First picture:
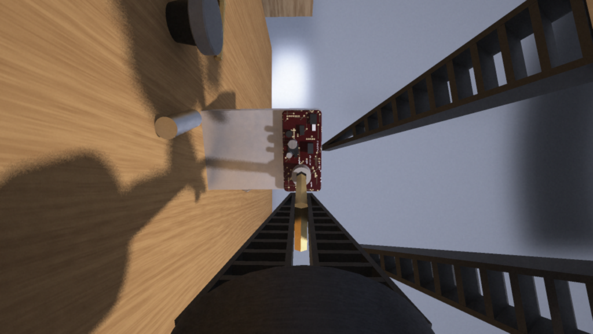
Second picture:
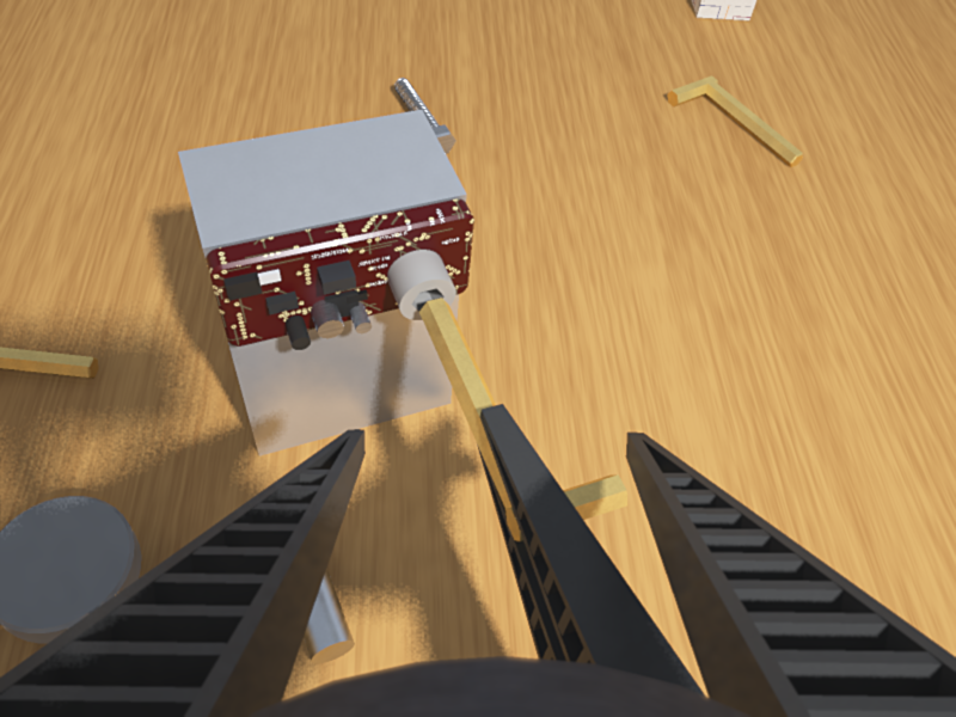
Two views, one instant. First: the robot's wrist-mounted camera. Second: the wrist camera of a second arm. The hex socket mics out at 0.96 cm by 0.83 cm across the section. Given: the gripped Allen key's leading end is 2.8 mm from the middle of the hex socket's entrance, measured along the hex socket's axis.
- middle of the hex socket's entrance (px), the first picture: (301, 176)
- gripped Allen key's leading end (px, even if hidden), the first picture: (301, 178)
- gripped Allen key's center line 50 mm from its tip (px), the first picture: (301, 201)
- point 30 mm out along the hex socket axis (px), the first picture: (301, 188)
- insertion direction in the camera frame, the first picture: [0.01, -0.25, 0.97]
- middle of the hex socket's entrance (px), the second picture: (428, 300)
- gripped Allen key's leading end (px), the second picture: (433, 307)
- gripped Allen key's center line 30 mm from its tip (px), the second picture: (473, 393)
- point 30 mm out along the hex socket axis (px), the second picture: (465, 385)
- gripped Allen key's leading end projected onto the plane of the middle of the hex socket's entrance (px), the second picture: (430, 299)
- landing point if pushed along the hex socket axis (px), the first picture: (301, 177)
